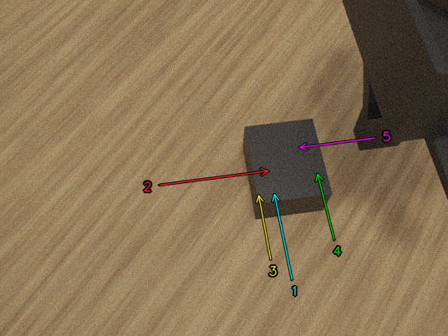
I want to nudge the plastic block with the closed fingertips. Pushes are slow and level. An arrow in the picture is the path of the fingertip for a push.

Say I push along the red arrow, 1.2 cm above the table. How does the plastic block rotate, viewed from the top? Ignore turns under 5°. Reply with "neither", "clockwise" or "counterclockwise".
neither
